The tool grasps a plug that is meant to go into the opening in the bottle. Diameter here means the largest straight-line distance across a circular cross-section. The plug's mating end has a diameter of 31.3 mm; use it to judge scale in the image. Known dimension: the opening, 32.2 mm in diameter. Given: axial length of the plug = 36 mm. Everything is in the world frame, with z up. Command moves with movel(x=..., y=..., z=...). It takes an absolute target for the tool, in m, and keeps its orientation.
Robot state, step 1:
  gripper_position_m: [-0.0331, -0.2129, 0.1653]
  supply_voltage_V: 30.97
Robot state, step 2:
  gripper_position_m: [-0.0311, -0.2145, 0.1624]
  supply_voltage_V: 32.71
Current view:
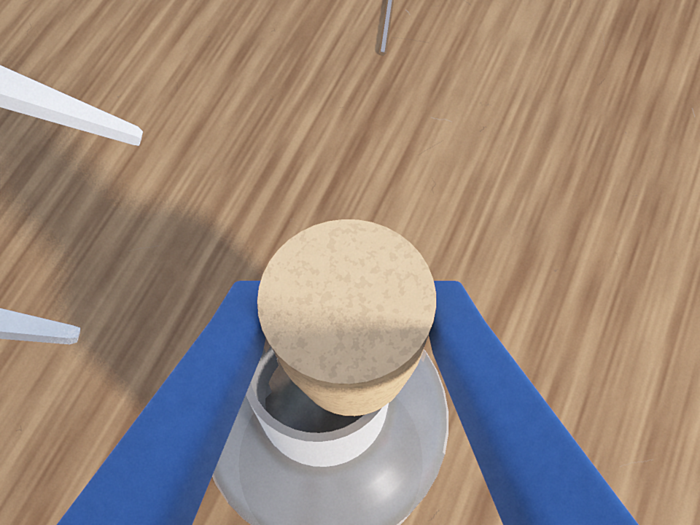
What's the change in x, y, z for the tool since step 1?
[0.0020, -0.0016, -0.0029]
